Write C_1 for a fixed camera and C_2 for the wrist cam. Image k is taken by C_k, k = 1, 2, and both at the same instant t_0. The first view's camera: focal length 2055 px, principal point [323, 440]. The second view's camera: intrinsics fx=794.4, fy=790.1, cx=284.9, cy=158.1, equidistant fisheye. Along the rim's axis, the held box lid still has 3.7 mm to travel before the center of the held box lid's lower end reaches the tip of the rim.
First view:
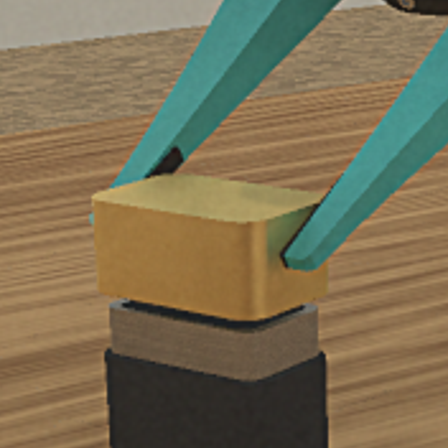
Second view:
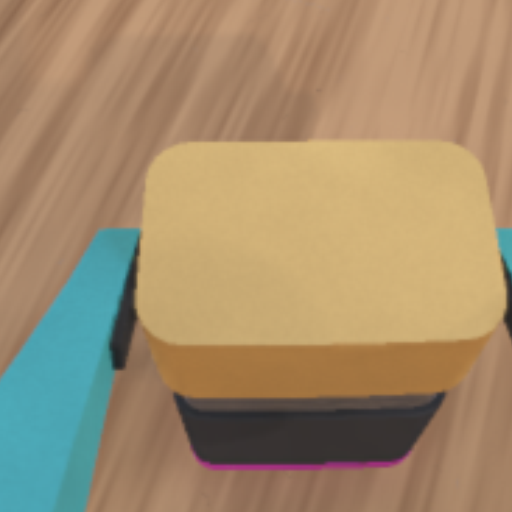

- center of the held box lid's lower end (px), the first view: [212, 291]
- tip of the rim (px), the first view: [212, 306]
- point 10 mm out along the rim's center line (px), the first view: [210, 264]
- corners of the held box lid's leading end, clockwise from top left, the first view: [85, 291], [175, 261], [339, 290], [253, 324]
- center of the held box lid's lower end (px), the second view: [313, 303]
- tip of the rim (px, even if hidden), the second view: [312, 312]
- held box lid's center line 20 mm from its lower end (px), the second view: [320, 244]
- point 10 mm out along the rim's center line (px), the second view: [315, 286]
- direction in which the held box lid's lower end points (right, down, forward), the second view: [-0.02, 0.58, 0.82]
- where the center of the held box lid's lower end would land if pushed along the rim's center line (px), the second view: [312, 312]
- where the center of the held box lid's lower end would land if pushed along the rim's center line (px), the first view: [212, 306]
